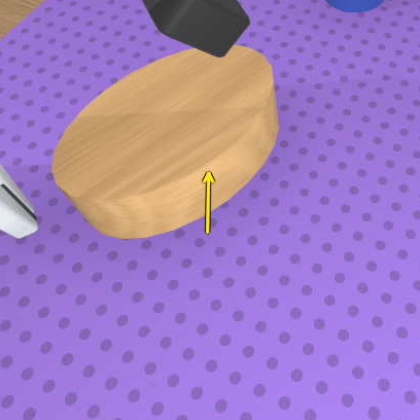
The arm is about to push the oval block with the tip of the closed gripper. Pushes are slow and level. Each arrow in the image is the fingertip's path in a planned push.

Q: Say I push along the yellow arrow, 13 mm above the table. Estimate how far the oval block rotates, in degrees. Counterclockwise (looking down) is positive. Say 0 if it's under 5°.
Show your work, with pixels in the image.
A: The push goes from (207, 232) to (208, 173).
In the image, it goes mostly up.
The center of mass is at (178, 137). Projected to the push's height, it's at (182, 146).
The push's line passes right of the center of mass.
Pushing up, right of the center of mass, turns it counterclockwise.
Answer: 9
